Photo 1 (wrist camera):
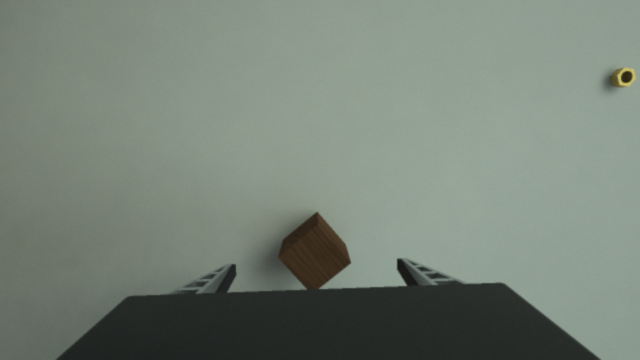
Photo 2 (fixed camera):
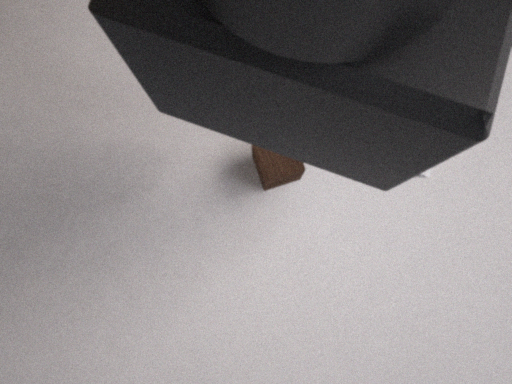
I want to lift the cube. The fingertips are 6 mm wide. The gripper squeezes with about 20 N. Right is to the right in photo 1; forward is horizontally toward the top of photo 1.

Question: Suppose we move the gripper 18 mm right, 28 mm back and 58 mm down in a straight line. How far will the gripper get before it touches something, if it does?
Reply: About 46 mm
